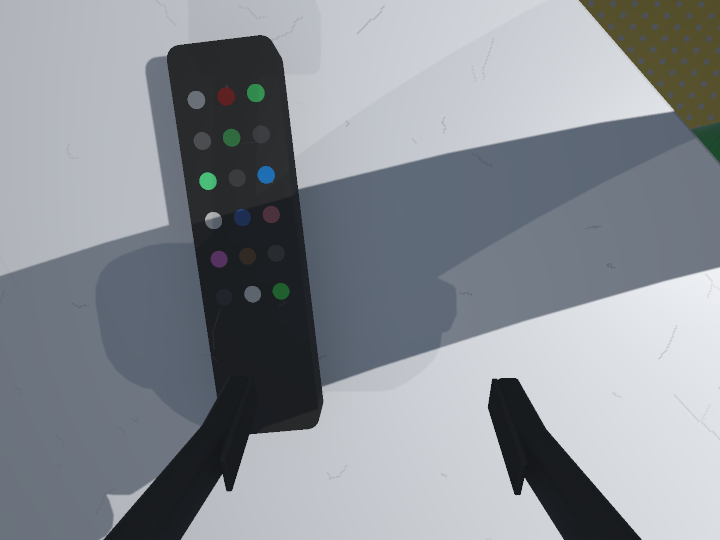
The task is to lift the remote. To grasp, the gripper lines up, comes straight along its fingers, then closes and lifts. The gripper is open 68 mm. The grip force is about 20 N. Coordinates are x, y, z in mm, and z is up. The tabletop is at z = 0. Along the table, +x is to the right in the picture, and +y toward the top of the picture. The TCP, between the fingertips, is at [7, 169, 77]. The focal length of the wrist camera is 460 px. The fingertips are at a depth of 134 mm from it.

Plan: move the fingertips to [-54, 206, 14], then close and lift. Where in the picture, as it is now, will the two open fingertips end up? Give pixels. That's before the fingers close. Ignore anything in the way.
[147, 247] and [307, 247]

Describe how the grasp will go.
It's held firmly, and lifts cleanly.
